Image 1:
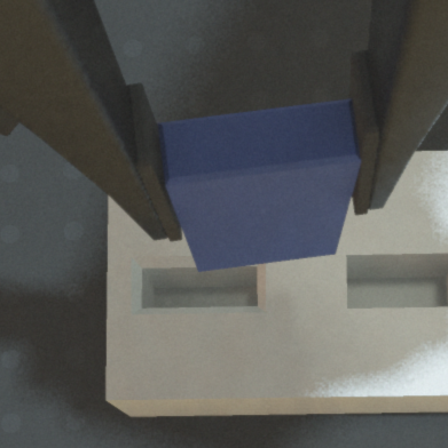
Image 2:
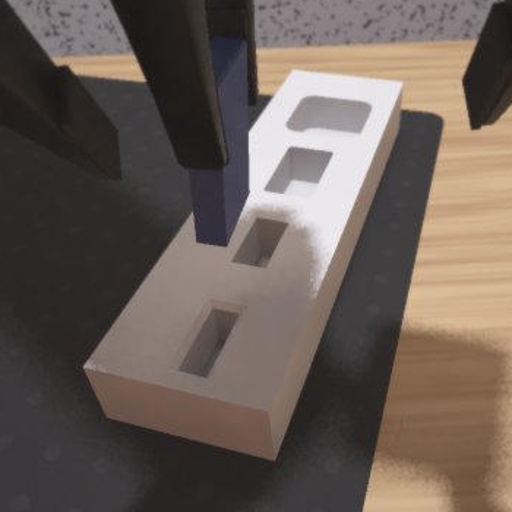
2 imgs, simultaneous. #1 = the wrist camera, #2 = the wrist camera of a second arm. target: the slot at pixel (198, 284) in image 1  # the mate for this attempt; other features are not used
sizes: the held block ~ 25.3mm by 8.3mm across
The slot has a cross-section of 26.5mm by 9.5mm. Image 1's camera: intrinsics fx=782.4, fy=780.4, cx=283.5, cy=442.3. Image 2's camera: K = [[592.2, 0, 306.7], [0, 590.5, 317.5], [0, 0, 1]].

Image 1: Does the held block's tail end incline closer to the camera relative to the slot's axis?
yes
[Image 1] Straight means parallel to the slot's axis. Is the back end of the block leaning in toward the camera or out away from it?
toward
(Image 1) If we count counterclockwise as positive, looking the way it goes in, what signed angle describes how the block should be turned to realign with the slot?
-7°
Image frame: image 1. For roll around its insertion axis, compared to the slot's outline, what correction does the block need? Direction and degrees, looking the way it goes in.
Clockwise 7°
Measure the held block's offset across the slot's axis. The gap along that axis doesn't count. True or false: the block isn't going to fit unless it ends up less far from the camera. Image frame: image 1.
False
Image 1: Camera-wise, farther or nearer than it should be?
Nearer
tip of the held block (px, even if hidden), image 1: (264, 242)
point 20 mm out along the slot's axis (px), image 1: (185, 253)
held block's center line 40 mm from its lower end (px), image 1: (259, 152)
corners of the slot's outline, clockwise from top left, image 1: (140, 265), (256, 263), (257, 303), (139, 305)
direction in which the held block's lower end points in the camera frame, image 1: [-0.01, 0.04, 1.00]
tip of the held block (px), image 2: (224, 218)
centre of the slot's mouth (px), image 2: (209, 336)
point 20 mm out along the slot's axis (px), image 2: (198, 288)
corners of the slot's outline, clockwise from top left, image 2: (211, 303), (239, 309), (206, 373), (175, 366)
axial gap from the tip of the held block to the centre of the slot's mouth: 32.6 mm
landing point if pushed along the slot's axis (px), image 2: (237, 301)
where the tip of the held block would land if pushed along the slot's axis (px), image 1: (270, 294)
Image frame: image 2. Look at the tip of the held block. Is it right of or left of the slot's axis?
right
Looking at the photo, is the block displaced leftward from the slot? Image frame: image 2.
No
